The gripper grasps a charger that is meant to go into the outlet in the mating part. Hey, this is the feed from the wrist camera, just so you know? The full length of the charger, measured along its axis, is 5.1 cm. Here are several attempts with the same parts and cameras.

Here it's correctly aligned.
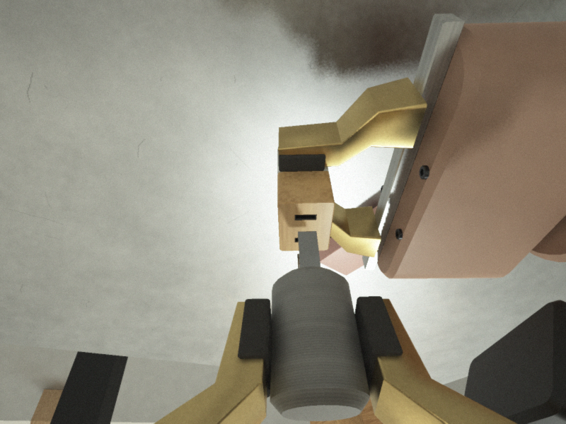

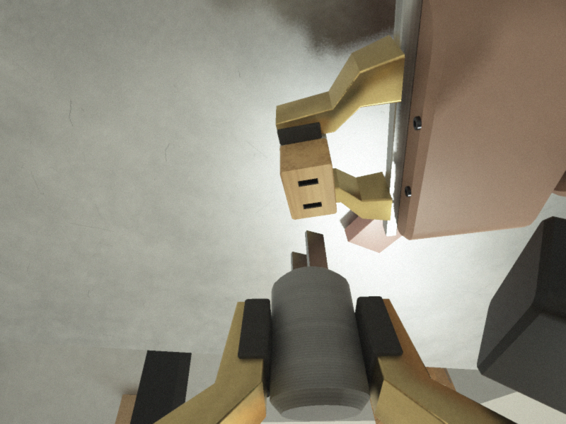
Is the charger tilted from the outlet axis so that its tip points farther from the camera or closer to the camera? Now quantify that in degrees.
0°

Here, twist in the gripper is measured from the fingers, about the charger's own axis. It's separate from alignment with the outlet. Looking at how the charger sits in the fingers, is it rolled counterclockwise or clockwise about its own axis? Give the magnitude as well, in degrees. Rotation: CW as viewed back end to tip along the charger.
clockwise, 22°

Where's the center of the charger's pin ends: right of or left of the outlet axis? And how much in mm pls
left, 3.2 mm

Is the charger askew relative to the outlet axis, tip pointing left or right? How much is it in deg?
0°

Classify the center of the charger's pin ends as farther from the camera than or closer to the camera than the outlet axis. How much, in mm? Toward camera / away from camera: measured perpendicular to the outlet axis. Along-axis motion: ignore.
farther, 3.0 mm

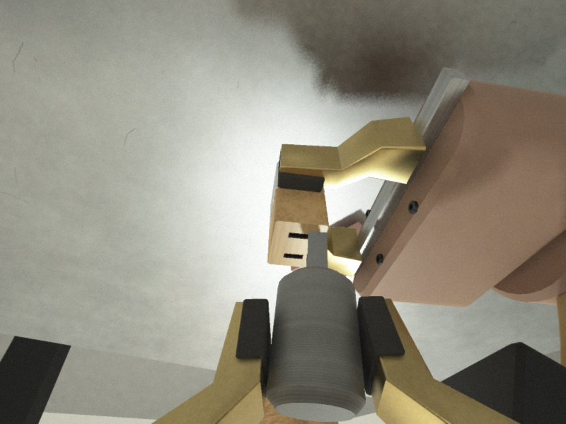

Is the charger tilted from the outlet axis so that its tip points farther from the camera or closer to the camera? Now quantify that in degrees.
farther, 1°

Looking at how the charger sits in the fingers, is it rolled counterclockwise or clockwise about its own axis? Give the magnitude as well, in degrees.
0°

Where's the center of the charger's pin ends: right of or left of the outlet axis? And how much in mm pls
right, 7.5 mm

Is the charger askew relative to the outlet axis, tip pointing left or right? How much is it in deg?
right, 4°

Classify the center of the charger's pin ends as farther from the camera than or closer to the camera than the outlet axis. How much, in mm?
closer, 6.0 mm

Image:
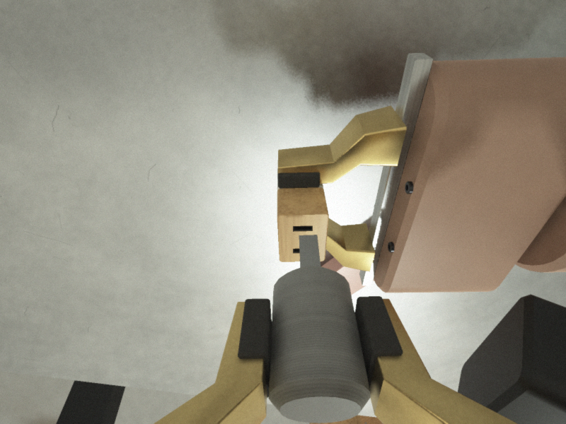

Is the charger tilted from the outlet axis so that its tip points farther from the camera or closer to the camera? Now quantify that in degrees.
0°

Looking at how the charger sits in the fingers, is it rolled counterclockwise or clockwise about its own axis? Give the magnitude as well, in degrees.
counterclockwise, 2°

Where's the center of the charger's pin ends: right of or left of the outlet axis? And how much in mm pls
right, 1.8 mm

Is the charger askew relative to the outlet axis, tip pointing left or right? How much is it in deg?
right, 1°

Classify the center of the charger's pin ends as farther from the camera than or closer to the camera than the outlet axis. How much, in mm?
closer, 6.6 mm

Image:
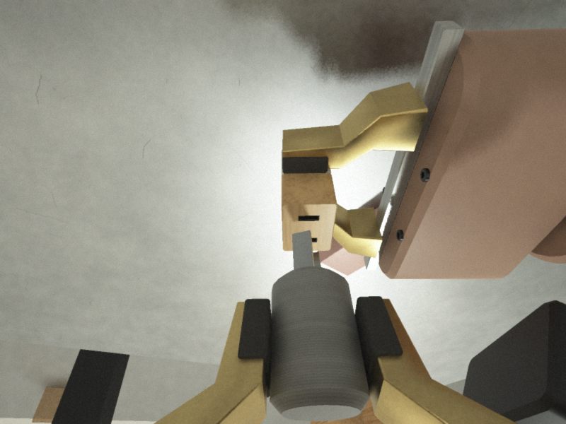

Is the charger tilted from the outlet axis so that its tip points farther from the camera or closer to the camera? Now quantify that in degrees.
0°

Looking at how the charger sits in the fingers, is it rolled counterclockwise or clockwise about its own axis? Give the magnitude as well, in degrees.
counterclockwise, 17°

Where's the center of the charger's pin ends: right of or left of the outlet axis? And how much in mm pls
left, 1.0 mm

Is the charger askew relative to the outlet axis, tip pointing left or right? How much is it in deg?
0°

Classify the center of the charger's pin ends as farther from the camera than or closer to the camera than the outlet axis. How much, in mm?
closer, 2.2 mm

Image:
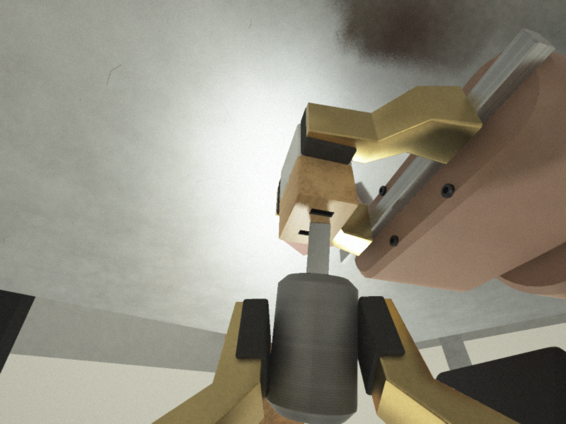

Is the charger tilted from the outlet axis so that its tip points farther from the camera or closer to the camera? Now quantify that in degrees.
closer, 16°

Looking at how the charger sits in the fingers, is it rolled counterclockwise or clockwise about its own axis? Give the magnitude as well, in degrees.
counterclockwise, 7°

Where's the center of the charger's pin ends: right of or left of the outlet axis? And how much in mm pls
right, 1.6 mm

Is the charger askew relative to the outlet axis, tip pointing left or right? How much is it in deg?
right, 6°

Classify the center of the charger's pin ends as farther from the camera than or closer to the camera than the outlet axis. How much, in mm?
closer, 2.6 mm

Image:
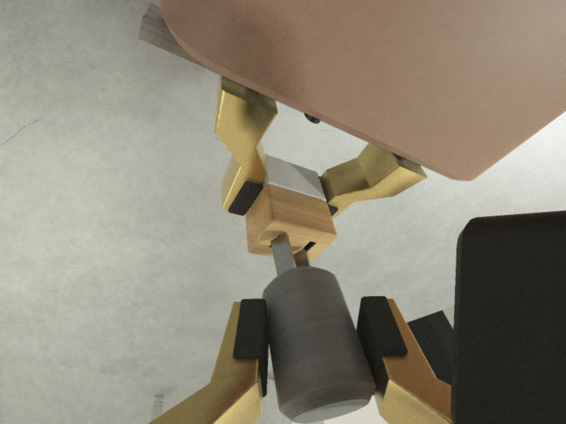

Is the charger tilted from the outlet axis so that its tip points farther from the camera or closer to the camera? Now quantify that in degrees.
farther, 4°

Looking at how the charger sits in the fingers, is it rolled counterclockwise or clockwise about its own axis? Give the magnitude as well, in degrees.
counterclockwise, 32°

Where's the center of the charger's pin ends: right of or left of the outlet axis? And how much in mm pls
left, 1.5 mm

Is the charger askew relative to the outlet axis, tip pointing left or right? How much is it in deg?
left, 3°

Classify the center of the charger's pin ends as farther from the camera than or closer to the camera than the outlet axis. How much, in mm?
closer, 1.4 mm

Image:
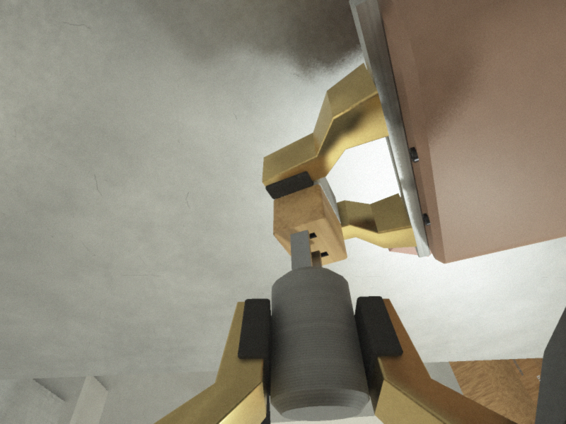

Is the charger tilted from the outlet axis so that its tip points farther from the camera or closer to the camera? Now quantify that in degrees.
0°

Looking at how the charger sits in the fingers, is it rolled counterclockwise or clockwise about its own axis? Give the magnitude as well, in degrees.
counterclockwise, 22°

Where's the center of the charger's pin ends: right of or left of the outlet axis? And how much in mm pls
left, 2.1 mm

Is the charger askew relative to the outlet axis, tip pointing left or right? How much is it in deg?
0°

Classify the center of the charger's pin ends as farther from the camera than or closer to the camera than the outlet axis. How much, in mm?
closer, 5.6 mm
